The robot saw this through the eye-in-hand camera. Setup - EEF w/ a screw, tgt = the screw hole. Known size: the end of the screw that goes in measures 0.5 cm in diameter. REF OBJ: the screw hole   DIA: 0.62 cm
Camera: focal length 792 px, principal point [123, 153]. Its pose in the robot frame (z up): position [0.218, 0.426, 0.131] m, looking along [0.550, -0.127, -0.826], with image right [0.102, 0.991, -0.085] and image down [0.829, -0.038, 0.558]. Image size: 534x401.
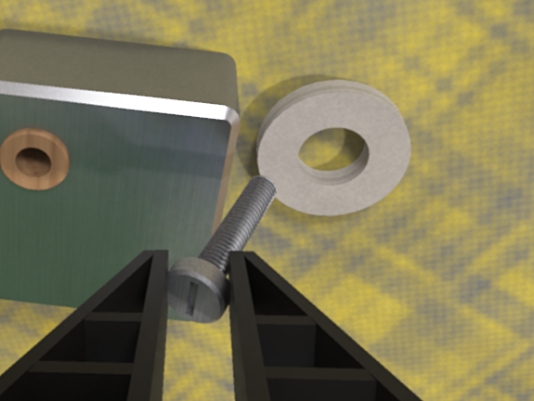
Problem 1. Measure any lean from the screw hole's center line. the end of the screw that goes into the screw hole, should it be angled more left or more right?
left

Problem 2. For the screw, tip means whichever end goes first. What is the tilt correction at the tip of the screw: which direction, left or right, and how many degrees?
Left, 23°

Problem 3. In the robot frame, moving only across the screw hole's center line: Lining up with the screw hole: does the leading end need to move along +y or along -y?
-y

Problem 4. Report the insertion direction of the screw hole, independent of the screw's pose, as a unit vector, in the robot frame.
[0.00, 0.00, -1.00]

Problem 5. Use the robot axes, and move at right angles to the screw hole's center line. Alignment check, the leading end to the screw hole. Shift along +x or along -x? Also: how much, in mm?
5 mm -x

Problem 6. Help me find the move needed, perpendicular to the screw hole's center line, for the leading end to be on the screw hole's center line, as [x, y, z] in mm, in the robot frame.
[-4.8, -38.3, 0.0]

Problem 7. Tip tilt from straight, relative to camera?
3° toward the camera.

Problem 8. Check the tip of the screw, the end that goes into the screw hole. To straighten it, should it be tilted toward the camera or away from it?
Away from it
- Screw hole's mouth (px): [33, 162]
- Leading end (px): [263, 187]
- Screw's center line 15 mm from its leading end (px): [228, 240]
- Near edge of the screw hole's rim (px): [33, 147]
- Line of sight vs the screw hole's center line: 36 deg
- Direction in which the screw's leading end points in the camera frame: [0.47, -0.51, 0.72]
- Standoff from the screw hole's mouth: 3 mm
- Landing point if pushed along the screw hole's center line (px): [262, 178]
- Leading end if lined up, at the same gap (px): [30, 171]
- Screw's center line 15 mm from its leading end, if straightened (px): [269, 247]
